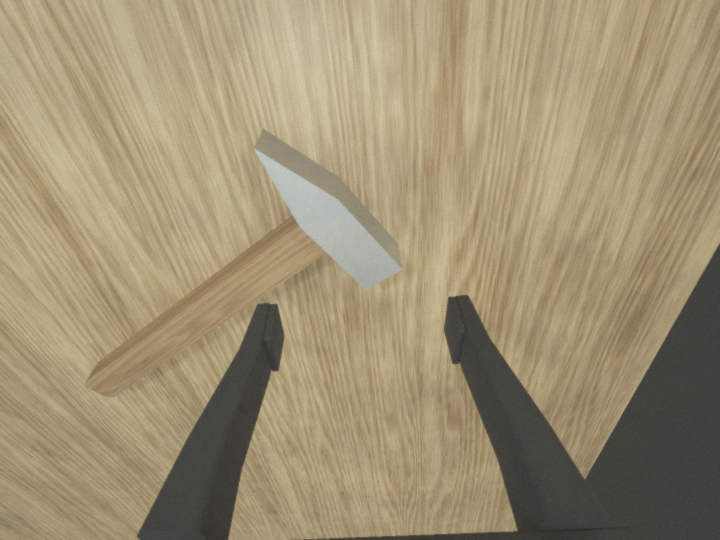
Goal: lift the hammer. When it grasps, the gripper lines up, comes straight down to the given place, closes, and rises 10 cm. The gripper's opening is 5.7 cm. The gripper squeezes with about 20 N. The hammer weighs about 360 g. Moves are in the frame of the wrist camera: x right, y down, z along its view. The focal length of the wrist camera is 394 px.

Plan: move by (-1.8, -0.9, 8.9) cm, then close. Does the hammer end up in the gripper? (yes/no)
no

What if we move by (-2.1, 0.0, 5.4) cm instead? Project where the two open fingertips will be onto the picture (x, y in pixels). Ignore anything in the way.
(261, 305) and (378, 300)
